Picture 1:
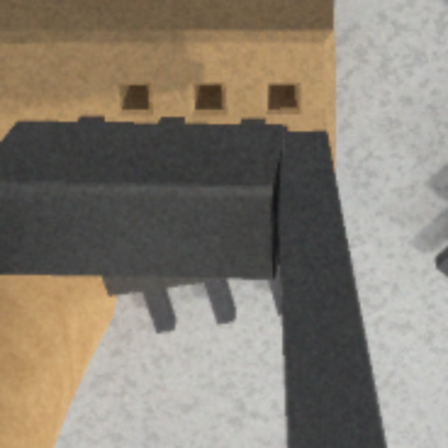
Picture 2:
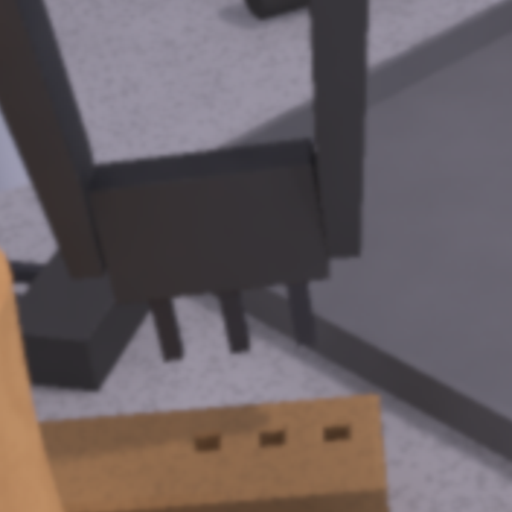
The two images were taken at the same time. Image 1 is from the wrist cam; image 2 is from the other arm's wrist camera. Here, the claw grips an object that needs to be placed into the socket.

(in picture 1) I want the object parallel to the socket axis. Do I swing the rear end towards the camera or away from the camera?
Away

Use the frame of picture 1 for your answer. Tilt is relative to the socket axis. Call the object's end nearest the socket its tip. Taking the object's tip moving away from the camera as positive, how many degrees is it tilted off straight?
8°

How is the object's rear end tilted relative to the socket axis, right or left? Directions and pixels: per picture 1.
Left

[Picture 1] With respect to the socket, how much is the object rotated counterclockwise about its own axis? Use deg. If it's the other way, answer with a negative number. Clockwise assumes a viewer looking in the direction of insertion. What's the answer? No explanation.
0

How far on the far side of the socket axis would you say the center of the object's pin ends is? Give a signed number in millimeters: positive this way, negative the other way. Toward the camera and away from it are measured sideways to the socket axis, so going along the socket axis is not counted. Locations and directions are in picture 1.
-4

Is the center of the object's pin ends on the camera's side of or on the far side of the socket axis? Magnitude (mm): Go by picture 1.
Camera's side, 4 mm

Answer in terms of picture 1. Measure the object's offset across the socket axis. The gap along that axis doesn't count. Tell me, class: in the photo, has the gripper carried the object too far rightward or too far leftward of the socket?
It has carried it too far leftward.
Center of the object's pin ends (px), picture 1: [173, 128]
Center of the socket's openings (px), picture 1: [207, 99]
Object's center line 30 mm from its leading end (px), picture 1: [130, 217]
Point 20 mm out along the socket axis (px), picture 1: [194, 165]
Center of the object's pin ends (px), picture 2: [240, 348]
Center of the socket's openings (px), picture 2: [270, 436]
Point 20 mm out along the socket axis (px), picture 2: [255, 345]
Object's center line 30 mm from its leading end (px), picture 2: [206, 186]
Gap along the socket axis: 17 mm
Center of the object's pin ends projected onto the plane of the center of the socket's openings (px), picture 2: [253, 422]
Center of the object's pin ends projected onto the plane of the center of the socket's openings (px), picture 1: [186, 75]
